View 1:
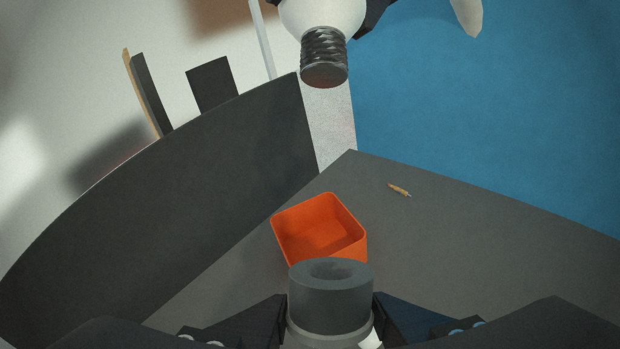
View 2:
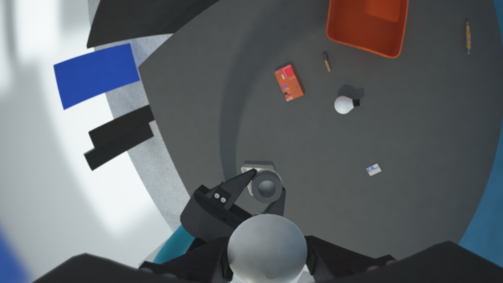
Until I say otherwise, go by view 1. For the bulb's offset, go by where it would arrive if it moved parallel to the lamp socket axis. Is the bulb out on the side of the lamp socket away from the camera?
No
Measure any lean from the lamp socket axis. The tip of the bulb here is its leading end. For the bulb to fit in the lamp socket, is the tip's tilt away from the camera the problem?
No
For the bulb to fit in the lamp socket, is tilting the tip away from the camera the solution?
Yes
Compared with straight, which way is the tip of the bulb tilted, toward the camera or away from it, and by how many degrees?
Toward the camera, 8°
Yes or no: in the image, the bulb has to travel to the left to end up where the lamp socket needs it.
No
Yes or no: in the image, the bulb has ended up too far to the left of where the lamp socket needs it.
Yes
